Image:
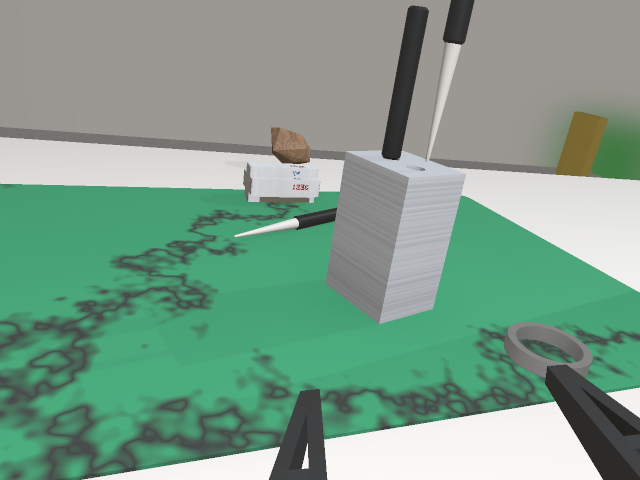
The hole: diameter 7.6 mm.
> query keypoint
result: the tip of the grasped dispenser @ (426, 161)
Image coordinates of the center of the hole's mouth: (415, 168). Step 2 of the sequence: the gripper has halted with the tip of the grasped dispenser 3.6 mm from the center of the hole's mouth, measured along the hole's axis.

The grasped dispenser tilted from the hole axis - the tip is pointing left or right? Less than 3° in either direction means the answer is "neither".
neither
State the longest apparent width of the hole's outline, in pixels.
19
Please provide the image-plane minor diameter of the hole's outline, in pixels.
4
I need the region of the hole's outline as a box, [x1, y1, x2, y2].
[406, 165, 425, 170]
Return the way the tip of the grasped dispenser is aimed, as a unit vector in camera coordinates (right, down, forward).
[-0.14, 0.93, 0.35]
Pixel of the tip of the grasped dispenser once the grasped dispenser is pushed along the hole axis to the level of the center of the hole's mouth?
(425, 170)
